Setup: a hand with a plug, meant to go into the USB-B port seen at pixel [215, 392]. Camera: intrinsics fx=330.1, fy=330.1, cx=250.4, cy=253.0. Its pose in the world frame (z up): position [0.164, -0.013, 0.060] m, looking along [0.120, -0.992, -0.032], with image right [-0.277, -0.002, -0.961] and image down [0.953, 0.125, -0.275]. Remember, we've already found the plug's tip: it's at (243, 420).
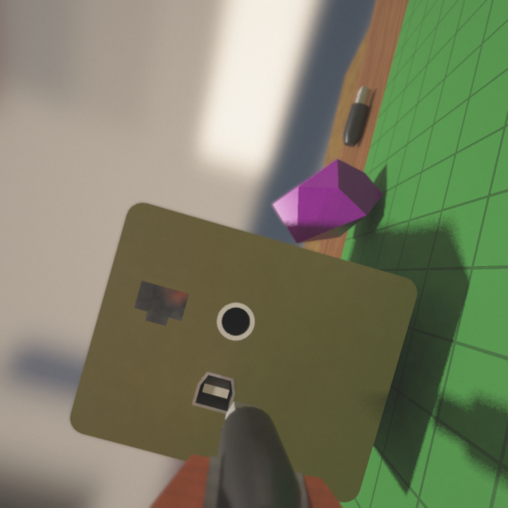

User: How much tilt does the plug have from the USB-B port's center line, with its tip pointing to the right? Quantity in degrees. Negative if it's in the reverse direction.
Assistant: -2
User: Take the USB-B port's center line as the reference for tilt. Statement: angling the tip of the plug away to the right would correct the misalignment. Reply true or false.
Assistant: true
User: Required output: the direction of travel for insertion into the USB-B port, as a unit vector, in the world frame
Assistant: [0.11, -0.99, 0.00]
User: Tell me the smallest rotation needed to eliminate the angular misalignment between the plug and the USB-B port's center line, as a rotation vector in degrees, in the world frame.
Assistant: [0, 0, -11]
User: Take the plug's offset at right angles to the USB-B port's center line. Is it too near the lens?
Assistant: No
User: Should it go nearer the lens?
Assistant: Yes
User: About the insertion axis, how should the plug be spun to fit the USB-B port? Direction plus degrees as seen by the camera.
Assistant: CW 4°
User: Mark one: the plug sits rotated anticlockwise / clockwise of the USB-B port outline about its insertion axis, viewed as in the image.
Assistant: anticlockwise
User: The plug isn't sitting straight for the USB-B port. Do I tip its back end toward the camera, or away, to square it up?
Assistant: Away
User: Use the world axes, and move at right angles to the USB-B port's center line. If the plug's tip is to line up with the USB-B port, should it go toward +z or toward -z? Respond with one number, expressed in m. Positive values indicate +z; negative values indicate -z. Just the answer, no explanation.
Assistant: +0.0073
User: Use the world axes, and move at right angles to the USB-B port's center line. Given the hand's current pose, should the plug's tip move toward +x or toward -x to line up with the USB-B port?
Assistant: -x
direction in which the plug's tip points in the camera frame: [-0.08, 0.16, 0.98]
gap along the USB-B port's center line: 0.0078 m
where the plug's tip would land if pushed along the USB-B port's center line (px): (242, 403)
